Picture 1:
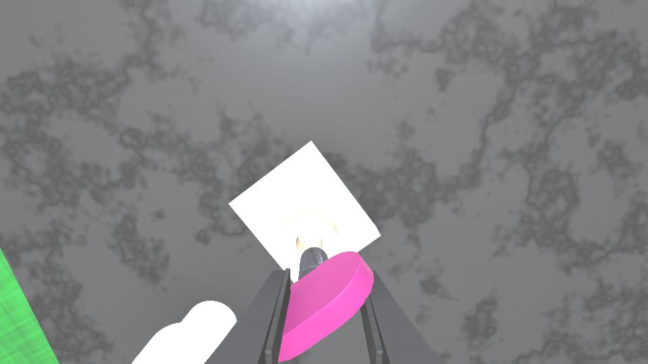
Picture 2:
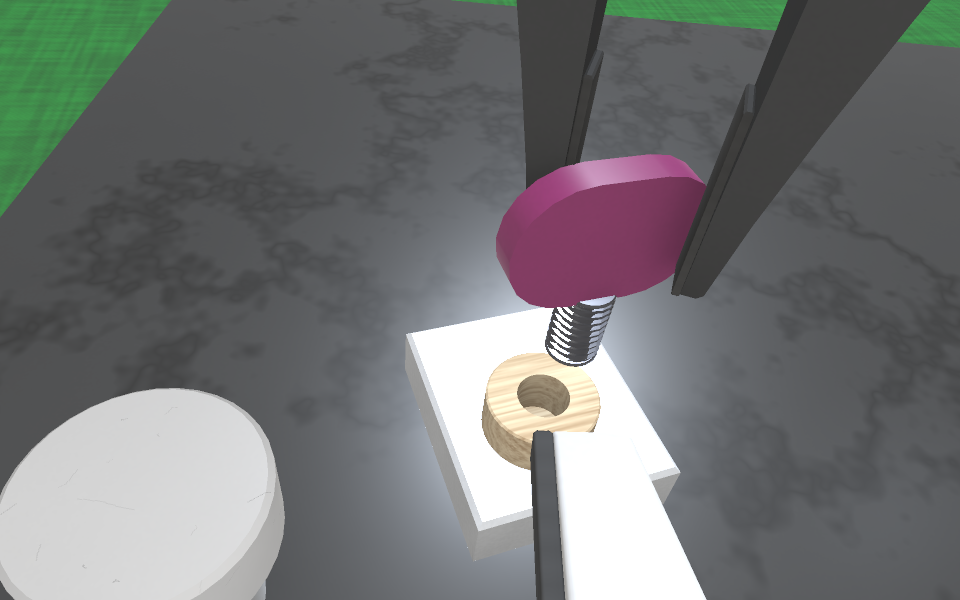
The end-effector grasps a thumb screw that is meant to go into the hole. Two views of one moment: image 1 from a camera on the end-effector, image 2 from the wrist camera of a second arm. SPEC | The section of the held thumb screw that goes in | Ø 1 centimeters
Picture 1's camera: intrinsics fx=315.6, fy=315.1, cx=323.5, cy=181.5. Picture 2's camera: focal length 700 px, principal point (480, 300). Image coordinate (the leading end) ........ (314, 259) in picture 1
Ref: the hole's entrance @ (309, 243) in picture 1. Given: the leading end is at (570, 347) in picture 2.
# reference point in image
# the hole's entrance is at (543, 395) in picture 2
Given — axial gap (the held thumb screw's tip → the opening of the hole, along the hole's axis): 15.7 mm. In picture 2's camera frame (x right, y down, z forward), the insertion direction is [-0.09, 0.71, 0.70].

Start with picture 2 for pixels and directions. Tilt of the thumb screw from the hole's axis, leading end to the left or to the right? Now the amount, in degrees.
left, 1.4°

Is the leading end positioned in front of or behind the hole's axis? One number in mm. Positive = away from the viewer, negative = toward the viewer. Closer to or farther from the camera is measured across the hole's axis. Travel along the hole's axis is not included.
-0.2

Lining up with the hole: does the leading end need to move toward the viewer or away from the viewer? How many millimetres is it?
away, 0.2 mm

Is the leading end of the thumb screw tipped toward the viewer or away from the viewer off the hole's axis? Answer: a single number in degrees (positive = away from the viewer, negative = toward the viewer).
0.1
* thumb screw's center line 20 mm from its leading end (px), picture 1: (313, 288)
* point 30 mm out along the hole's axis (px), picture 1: (304, 278)
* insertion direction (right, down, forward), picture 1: [0.00, -0.17, 0.99]
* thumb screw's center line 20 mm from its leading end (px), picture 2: (595, 267)
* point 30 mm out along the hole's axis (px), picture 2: (571, 287)
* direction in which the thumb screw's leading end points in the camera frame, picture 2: [-0.11, 0.70, 0.71]
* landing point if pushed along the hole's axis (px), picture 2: (555, 399)
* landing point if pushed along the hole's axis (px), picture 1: (315, 243)
